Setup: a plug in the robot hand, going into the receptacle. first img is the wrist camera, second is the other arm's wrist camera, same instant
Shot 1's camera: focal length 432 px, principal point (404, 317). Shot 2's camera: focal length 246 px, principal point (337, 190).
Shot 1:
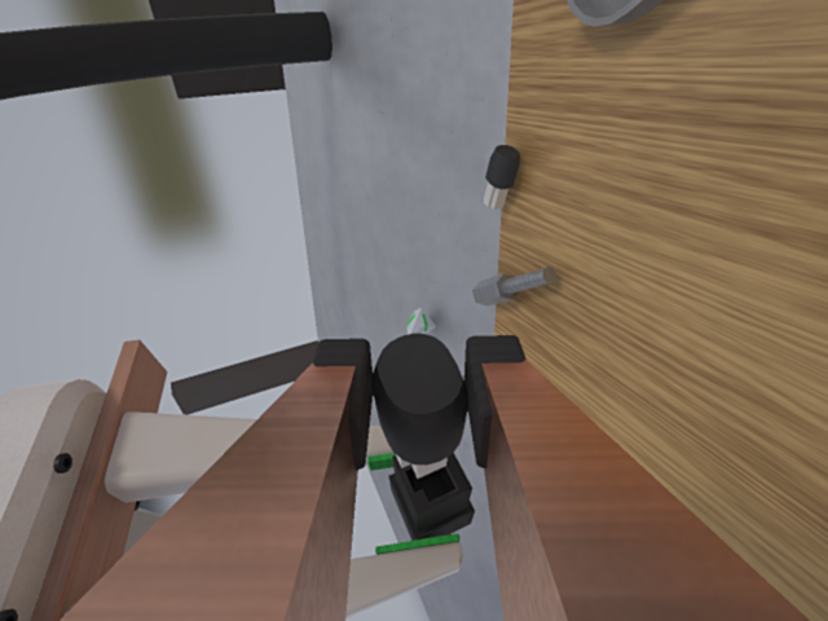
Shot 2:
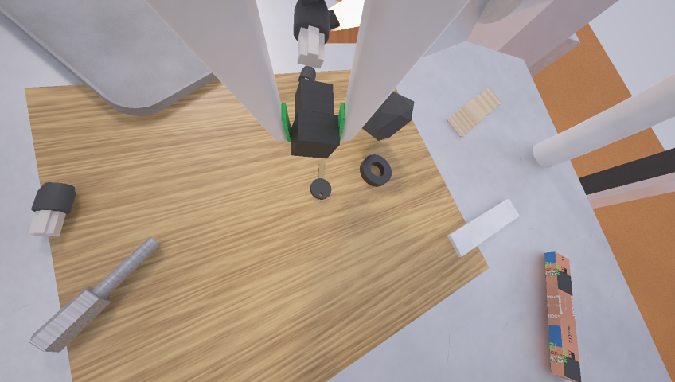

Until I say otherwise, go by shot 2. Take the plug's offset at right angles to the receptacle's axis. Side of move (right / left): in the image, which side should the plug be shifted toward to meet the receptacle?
Right
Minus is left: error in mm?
-0.9 mm
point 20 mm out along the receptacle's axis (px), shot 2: (312, 54)
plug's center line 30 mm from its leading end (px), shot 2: (311, 10)
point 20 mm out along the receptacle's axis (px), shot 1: (432, 438)
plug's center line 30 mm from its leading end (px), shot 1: (419, 382)
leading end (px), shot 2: (310, 62)
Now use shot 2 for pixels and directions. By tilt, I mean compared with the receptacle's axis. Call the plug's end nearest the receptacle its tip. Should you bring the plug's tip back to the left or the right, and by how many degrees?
The right, 2°
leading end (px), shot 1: (420, 447)
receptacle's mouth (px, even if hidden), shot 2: (313, 90)
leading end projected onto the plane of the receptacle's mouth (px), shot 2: (311, 87)
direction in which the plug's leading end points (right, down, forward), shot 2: [0.00, 0.98, -0.21]
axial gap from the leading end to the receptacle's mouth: 13.8 mm
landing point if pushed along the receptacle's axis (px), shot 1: (421, 469)
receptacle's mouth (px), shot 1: (431, 471)
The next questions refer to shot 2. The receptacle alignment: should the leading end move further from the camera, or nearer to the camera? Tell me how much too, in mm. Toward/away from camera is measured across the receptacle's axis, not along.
further, 2.3 mm
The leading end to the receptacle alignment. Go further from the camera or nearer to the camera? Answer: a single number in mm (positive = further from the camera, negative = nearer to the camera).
2.3
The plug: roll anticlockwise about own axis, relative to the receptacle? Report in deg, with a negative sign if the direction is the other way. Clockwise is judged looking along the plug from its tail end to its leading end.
-1
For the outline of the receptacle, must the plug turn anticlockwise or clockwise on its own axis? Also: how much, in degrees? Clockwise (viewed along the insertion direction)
anticlockwise, 1°
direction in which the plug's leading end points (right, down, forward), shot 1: [0.04, 0.59, 0.80]
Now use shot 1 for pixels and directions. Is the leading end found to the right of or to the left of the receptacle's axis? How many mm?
left, 2.5 mm
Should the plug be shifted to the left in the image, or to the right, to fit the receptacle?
It should be shifted to the right.
